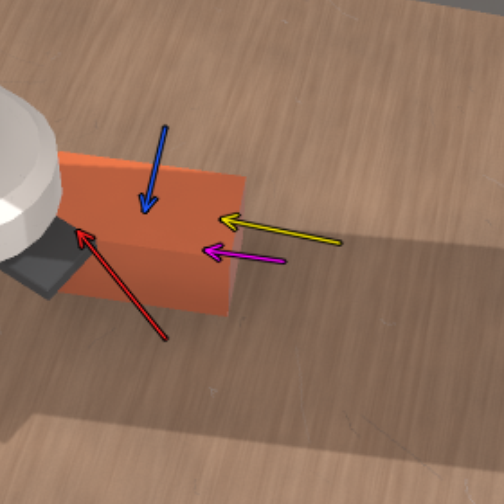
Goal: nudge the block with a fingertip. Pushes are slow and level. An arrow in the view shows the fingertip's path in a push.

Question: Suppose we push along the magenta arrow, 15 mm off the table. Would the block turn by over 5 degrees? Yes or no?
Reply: No
